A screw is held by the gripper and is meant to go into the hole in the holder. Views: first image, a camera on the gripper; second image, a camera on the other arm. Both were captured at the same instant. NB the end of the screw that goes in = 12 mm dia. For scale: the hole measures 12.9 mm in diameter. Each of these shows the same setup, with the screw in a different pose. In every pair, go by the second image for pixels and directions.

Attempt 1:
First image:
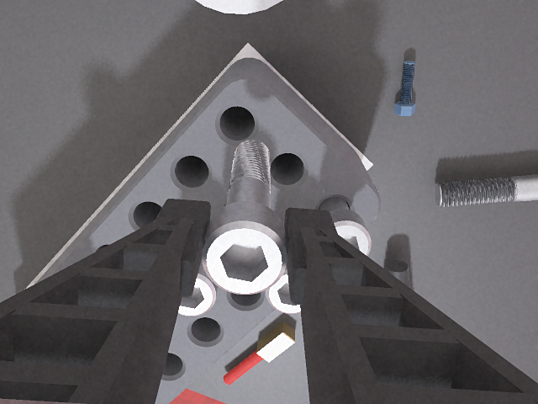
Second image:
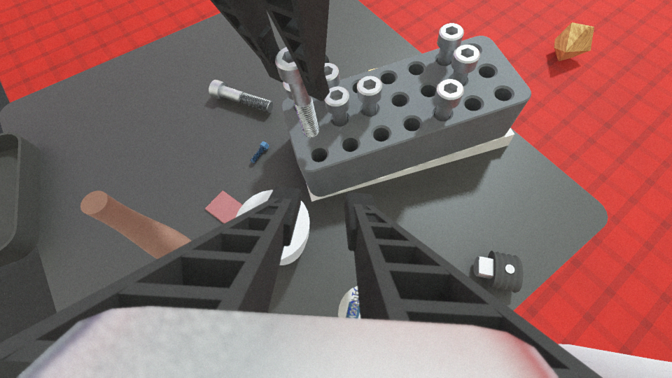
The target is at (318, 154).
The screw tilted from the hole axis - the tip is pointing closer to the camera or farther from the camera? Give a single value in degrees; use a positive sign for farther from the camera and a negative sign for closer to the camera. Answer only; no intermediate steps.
-1
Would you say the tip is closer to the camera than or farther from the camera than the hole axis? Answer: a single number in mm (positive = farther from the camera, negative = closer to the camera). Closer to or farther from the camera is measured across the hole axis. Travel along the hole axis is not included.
8.0
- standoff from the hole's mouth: 19.8 mm

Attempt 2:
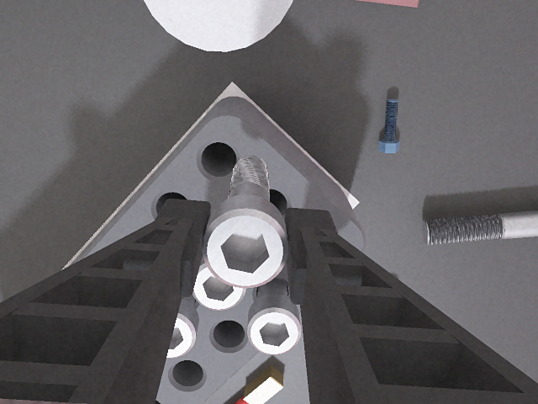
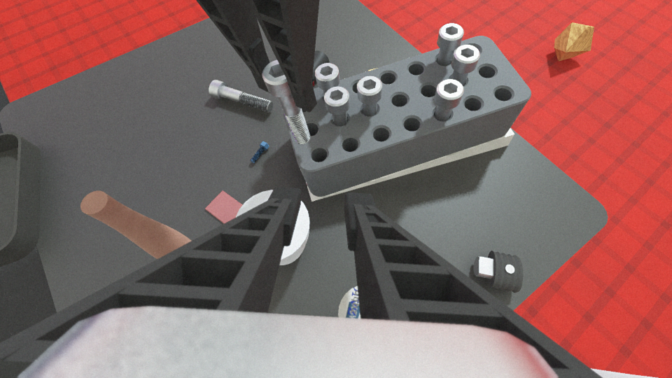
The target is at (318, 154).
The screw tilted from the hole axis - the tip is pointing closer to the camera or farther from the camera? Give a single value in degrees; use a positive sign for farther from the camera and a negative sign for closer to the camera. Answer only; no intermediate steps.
0
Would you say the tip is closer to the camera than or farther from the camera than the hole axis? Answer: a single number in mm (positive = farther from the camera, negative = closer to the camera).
9.1
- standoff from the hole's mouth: 13.8 mm

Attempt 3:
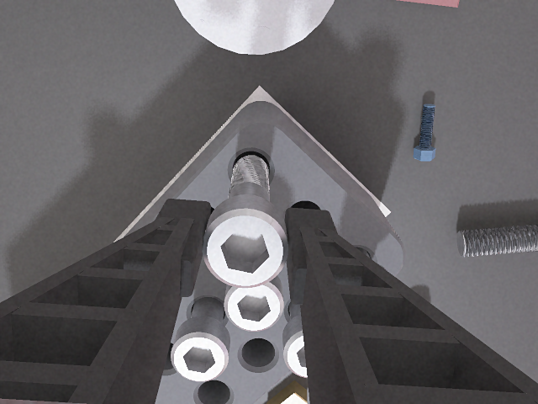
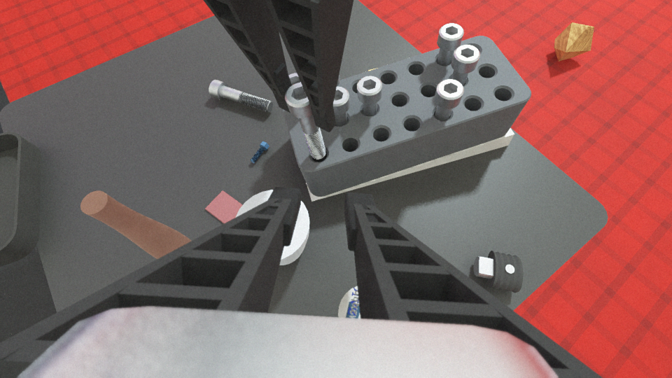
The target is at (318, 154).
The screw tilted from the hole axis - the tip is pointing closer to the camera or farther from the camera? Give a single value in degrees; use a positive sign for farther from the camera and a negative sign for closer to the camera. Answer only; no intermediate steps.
0
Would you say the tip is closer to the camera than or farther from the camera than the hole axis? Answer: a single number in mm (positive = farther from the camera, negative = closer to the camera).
0.0
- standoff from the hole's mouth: 1.4 mm

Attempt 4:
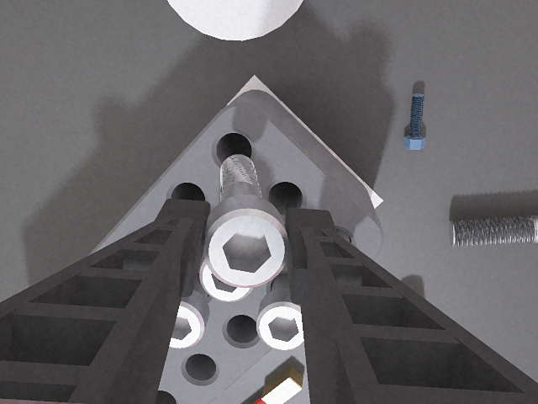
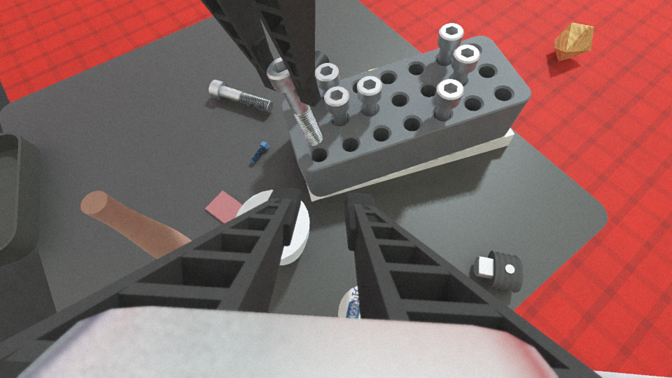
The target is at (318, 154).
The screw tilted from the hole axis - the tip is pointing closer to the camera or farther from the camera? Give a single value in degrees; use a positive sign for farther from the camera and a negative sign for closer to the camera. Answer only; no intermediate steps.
-7
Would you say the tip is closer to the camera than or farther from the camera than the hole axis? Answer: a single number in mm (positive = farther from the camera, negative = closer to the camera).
5.1
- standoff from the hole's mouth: 12.6 mm

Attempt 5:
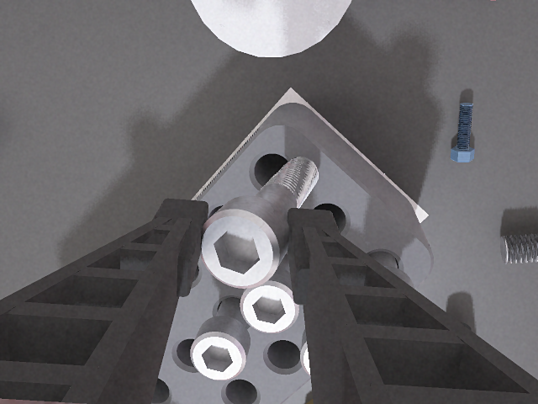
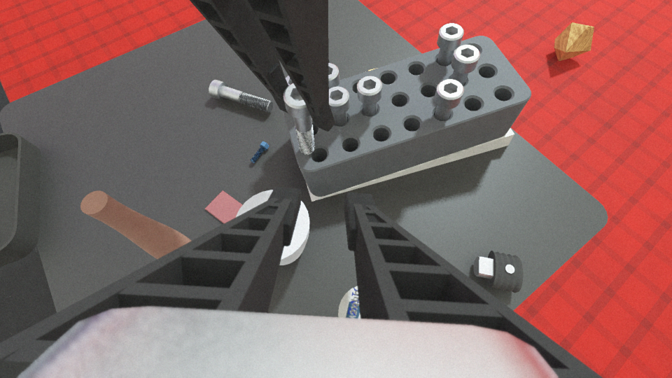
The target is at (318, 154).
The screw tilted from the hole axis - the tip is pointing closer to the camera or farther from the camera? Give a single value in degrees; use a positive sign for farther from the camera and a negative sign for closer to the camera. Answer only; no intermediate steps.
6
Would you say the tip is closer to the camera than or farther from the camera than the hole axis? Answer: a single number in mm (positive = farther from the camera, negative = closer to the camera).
7.1
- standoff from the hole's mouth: 2.2 mm

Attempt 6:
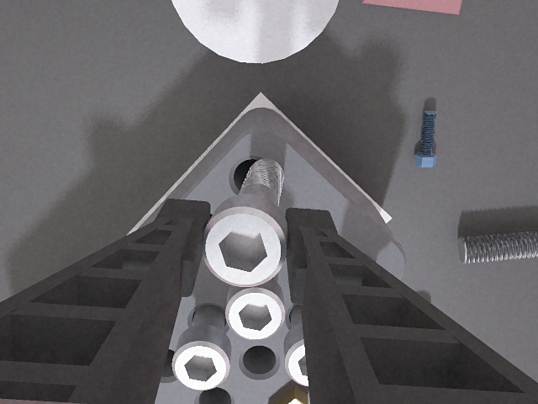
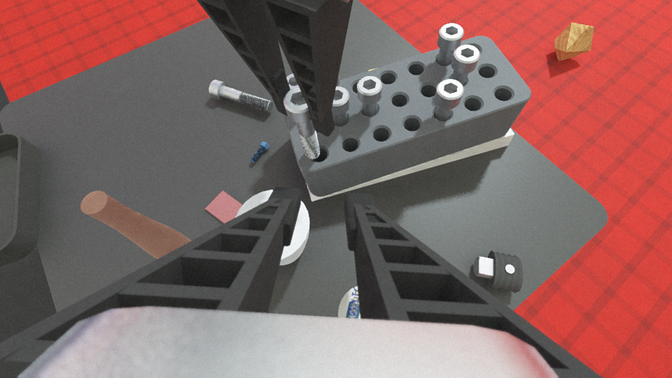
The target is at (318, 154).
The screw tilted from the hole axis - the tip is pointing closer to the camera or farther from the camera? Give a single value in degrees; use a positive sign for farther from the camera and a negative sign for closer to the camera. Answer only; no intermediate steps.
4
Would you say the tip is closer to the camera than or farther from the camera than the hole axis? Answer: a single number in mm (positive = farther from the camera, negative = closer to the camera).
2.4
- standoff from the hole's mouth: 0.6 mm
